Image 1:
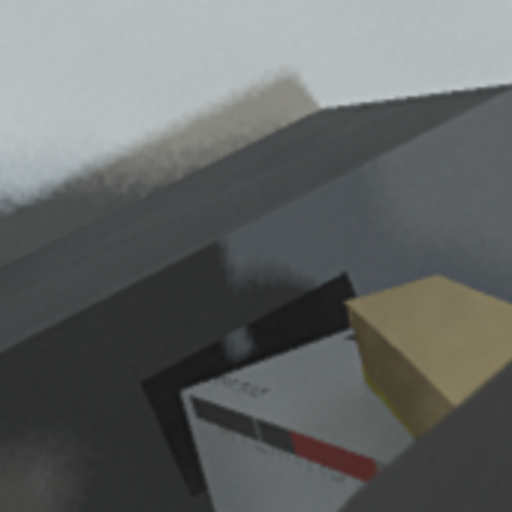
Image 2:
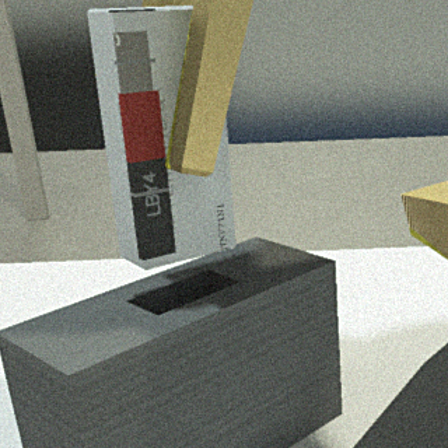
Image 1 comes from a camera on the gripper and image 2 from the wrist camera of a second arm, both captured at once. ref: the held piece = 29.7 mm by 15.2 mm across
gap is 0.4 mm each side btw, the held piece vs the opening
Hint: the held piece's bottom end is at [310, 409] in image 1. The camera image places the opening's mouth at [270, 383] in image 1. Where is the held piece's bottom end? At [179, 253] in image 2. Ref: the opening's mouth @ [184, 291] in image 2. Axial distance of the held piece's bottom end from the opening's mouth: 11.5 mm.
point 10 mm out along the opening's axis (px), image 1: [306, 391]
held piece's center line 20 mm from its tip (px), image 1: [391, 435]
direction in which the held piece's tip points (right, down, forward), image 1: [-0.36, -0.10, 0.93]
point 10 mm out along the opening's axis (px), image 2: [180, 259]
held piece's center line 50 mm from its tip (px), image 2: [160, 77]
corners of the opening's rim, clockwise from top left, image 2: [125, 301], [208, 269], [241, 281], [158, 315]
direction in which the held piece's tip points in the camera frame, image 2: [0.02, 0.93, 0.37]
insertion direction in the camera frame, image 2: [0.03, 0.91, 0.40]
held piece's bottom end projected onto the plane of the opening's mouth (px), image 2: [183, 288]
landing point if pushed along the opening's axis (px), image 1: [269, 399]
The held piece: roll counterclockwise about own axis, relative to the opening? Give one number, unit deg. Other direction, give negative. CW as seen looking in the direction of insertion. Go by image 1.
-8
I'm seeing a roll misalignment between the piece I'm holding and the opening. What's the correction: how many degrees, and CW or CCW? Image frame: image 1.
8° CCW
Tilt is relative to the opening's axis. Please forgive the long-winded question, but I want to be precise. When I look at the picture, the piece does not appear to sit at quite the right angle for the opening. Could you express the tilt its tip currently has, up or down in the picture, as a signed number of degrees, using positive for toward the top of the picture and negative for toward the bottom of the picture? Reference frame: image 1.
+2°
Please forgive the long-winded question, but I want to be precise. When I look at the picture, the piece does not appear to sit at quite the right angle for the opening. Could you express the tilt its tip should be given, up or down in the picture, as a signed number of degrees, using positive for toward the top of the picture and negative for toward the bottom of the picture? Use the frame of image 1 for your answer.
-2°
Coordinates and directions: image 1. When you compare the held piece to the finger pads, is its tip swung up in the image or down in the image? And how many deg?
up, 1 degree
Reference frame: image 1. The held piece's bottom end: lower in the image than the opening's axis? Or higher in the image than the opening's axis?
lower
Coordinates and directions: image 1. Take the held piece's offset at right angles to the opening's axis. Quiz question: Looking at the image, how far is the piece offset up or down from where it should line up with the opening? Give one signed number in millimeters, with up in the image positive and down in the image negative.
-2.0 mm
